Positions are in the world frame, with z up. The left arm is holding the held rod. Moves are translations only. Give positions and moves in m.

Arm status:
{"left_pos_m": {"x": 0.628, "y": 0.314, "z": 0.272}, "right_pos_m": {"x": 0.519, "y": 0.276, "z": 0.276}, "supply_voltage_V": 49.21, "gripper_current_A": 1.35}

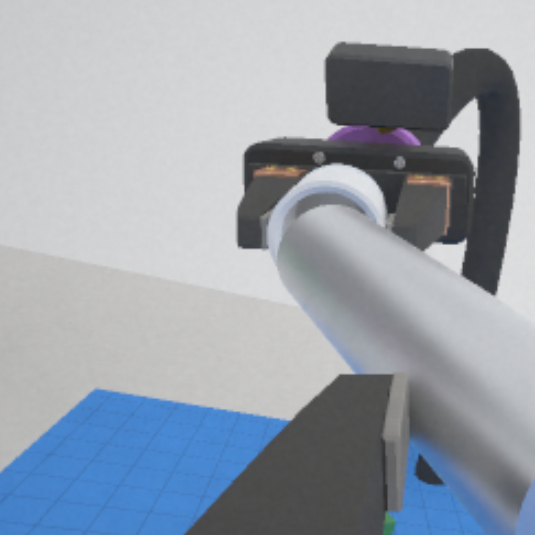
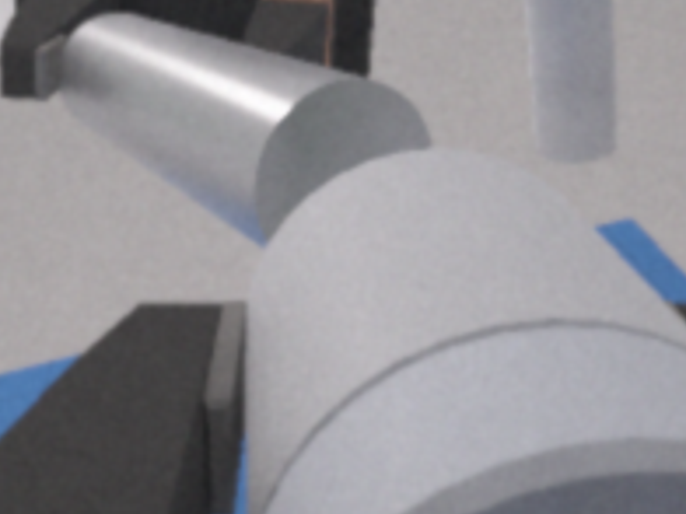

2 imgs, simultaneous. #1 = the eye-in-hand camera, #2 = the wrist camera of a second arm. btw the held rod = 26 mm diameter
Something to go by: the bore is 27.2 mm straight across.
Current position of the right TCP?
{"x": 0.519, "y": 0.276, "z": 0.276}
